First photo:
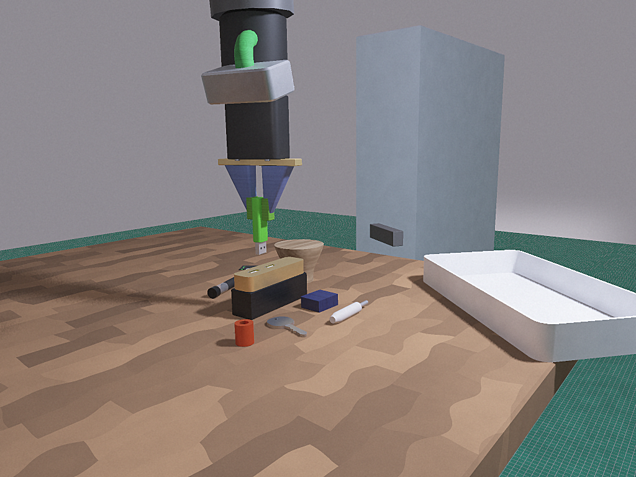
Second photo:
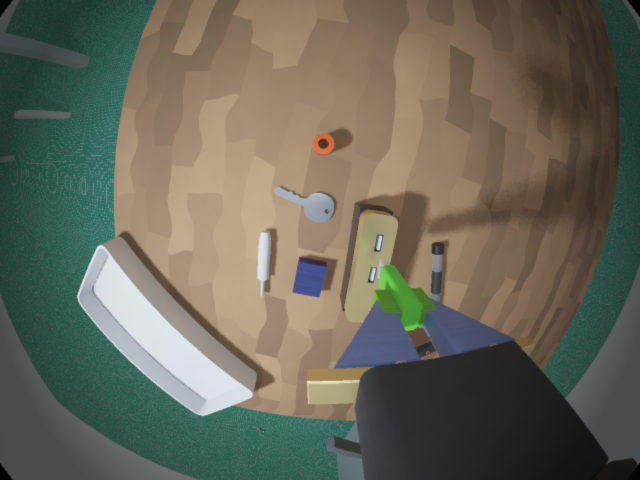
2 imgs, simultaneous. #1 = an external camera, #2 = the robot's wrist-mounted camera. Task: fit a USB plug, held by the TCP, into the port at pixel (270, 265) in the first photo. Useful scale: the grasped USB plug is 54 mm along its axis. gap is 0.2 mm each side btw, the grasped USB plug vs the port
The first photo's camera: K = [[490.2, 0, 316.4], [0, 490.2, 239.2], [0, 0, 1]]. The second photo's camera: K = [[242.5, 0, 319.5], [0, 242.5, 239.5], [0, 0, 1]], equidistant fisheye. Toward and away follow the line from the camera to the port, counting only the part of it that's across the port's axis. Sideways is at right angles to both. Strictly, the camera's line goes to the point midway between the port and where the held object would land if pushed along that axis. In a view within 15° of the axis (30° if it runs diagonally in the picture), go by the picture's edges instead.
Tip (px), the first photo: (261, 253)
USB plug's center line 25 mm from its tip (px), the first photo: (260, 227)
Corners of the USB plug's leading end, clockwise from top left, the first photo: (255, 254), (262, 251), (266, 252), (259, 254)
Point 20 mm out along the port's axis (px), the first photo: (269, 246)
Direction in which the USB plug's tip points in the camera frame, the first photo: [0.02, 0.98, 0.20]
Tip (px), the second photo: (381, 268)
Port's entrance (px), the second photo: (372, 275)
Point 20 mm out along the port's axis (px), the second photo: (378, 288)
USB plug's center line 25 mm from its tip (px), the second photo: (393, 286)
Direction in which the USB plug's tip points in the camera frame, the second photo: [-0.01, -0.30, 0.95]
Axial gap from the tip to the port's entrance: 15.1 mm
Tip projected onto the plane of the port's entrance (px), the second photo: (376, 259)
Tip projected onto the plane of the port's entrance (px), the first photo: (261, 268)

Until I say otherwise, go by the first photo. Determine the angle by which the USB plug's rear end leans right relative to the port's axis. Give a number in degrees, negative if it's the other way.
0.0

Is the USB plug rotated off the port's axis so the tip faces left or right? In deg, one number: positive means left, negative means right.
0.0

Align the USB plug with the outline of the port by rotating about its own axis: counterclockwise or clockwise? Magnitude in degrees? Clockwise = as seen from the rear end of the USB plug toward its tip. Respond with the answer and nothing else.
Clockwise, 6.1°

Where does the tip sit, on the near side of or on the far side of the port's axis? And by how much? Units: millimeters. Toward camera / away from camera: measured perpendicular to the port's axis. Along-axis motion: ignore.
Near side, 8.7 mm

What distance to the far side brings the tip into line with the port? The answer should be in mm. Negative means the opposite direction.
+8.7

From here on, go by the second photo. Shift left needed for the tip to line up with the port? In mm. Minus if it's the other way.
+7.8

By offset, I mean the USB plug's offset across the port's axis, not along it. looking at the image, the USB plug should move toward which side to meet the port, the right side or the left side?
the left side
